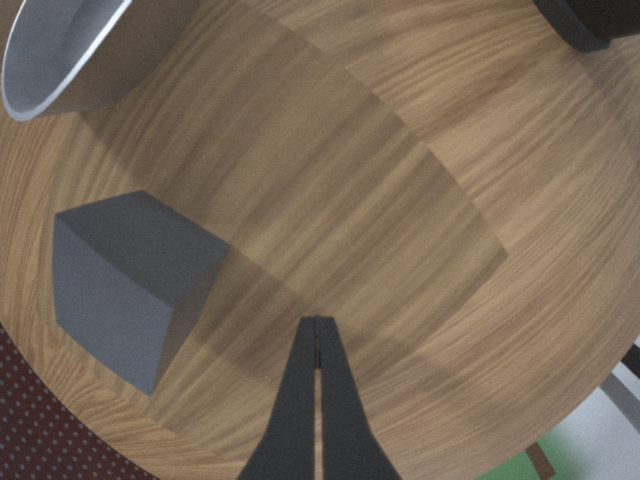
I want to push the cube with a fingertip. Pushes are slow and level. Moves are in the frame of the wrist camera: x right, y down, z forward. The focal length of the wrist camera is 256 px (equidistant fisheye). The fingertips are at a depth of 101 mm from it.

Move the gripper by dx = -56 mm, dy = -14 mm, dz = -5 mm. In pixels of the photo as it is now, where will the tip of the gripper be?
[183, 288]

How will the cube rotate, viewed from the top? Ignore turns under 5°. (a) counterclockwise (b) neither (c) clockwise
b

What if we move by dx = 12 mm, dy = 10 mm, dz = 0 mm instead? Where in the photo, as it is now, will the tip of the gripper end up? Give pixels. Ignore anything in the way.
[346, 346]

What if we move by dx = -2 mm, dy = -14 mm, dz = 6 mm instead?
[313, 289]

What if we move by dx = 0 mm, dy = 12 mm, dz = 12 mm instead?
[317, 340]
